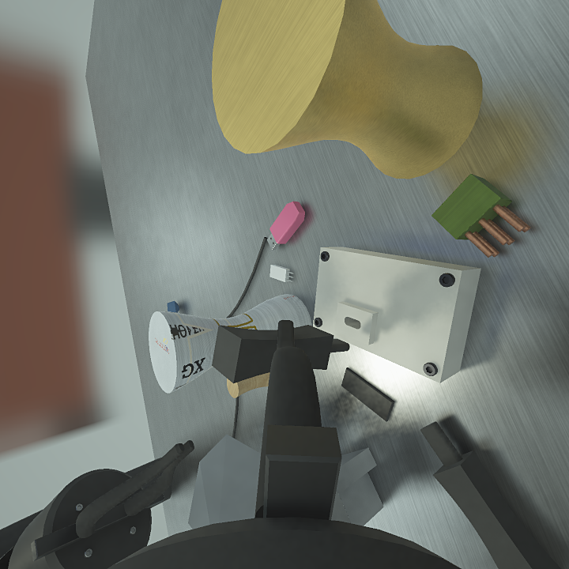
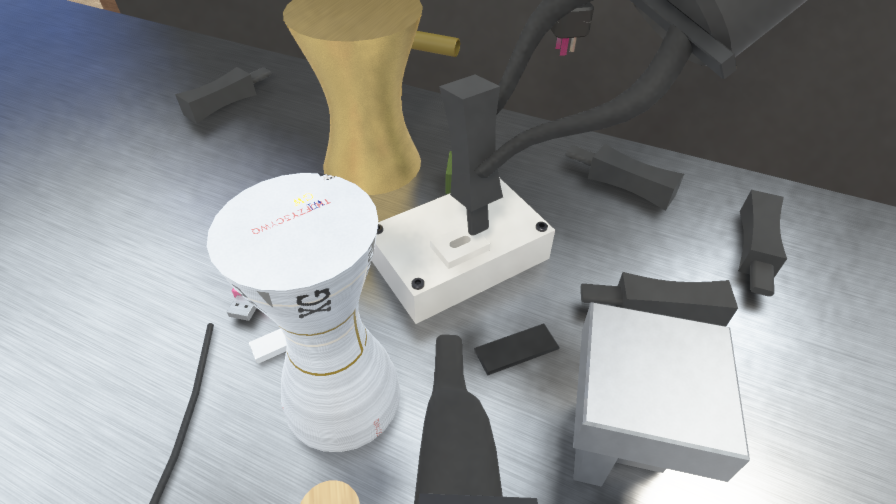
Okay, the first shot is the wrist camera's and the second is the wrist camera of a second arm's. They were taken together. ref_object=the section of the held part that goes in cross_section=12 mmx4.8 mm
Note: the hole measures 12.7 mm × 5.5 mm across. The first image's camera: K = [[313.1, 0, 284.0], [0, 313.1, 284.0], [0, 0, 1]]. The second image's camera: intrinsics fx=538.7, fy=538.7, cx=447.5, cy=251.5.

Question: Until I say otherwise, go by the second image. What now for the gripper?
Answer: Swing the held part's rear end 6 degrees right and 7 degrees toward the camera, pivoting on its leading end. Move the held part 9.5 mm left and 4.8 mm away from the camera. Then guide it straight in.
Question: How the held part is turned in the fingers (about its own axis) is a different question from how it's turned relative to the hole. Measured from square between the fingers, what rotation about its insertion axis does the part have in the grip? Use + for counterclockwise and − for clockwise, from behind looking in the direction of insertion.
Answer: 9°
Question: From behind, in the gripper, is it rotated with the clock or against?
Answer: against
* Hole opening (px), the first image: (352, 322)
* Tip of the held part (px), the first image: (342, 344)
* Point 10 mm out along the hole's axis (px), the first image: (341, 325)
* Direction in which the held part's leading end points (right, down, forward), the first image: [0.75, 0.08, 0.65]
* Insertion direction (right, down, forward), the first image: [0.77, -0.08, 0.63]
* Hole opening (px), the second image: (460, 241)
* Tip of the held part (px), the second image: (478, 230)
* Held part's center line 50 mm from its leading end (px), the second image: (472, 142)
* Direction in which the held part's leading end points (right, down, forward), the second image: [0.09, 0.77, 0.63]
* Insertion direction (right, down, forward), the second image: [0.00, 0.68, 0.73]
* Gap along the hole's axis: 14.1 mm
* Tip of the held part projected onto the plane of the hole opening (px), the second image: (477, 249)
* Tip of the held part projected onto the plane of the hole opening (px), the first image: (357, 340)
